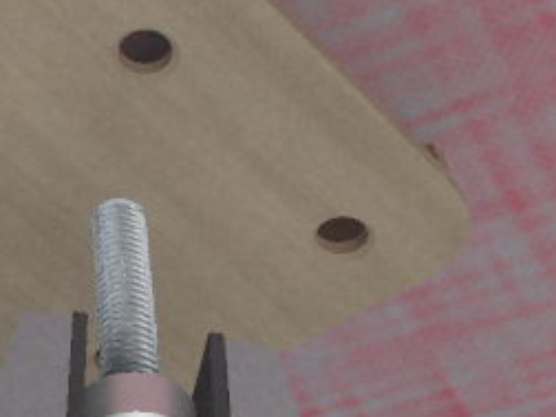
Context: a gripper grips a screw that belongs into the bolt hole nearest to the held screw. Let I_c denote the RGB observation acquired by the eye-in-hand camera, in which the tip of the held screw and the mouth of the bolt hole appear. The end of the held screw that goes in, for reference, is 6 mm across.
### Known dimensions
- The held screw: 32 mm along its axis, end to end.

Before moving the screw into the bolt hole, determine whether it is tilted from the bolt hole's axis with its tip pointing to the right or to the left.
left
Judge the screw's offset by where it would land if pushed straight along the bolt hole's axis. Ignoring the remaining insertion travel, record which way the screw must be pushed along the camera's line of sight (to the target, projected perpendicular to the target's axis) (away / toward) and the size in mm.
Toward, 1.3 mm
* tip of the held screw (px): (118,216)
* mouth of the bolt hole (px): (145,55)
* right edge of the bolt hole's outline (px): (173,55)
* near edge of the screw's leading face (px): (117,197)
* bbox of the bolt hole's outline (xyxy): [118, 33, 173, 77]
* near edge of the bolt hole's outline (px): (145,33)
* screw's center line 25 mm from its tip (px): (132,397)
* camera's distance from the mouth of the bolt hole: 16.4 cm
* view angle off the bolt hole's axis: 35°
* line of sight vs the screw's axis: 42°
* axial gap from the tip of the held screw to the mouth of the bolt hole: 29.2 mm
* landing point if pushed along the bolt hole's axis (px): (117,64)
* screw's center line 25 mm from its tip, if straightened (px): (119,398)
